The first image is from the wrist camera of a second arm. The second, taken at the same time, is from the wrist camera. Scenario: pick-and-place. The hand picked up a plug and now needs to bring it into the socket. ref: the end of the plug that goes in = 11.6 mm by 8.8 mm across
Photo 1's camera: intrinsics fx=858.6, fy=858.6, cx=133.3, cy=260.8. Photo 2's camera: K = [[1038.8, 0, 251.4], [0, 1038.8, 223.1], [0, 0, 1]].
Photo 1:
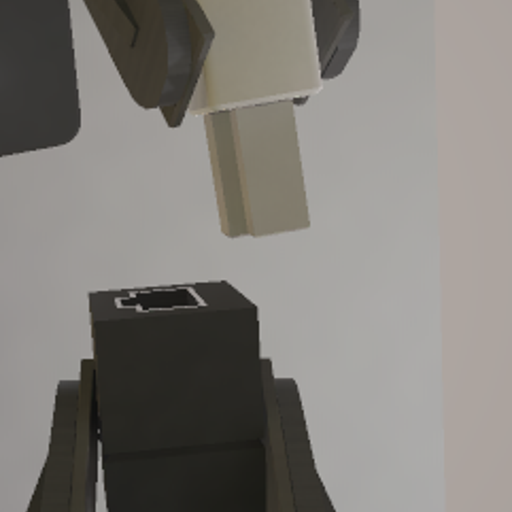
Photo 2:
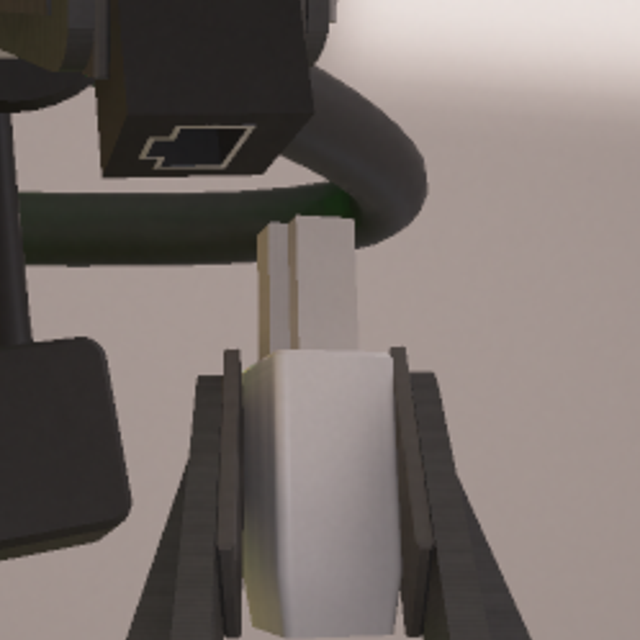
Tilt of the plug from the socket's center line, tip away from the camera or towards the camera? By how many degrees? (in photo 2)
away, 1.6 degrees
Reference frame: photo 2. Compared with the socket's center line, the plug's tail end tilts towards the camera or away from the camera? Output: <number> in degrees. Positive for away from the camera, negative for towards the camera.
-1.6
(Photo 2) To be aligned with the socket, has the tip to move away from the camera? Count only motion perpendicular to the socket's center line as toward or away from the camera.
no
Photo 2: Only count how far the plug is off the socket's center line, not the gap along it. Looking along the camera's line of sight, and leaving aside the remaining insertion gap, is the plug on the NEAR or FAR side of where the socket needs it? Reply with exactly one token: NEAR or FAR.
FAR
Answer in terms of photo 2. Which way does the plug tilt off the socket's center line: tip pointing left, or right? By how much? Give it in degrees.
right, 5.5 degrees
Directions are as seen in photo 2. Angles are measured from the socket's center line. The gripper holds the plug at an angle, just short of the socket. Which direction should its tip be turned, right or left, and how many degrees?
Left, 5.5 degrees
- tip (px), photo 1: [270, 228]
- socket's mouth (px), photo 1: [165, 299]
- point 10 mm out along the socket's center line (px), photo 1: [160, 221]
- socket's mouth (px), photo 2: [202, 147]
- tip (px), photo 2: [309, 230]
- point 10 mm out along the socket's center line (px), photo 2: [210, 236]
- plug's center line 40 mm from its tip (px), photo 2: [319, 603]
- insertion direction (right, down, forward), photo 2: [-0.11, -0.96, 0.25]
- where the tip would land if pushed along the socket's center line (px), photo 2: [300, 160]
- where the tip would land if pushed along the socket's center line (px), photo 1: [273, 296]
